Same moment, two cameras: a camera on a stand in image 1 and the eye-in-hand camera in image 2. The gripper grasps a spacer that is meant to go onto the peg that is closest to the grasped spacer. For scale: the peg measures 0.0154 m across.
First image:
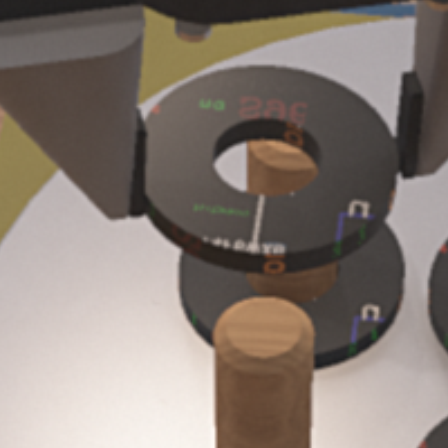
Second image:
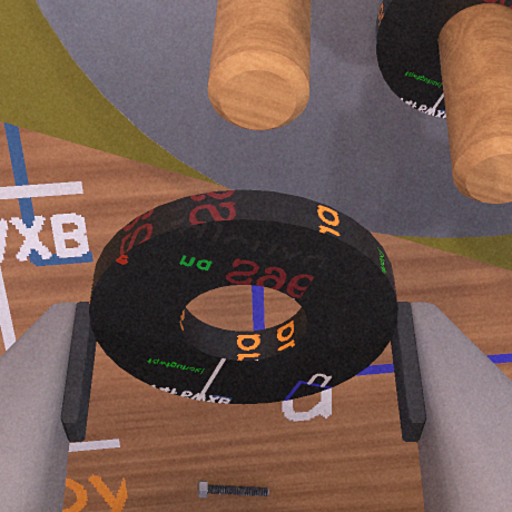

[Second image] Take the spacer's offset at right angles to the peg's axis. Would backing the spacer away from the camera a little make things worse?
Yes

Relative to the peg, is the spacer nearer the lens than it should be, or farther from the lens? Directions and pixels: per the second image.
Farther

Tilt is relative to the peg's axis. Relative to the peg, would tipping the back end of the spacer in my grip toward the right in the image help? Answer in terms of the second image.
No

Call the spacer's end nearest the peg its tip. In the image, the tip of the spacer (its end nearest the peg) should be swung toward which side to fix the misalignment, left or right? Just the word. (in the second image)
right

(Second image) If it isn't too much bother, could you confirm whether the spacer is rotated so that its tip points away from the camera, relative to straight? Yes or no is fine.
Yes

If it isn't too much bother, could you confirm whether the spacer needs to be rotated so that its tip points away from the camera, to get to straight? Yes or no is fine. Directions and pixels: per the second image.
No

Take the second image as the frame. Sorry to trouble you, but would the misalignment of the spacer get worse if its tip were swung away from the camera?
Yes
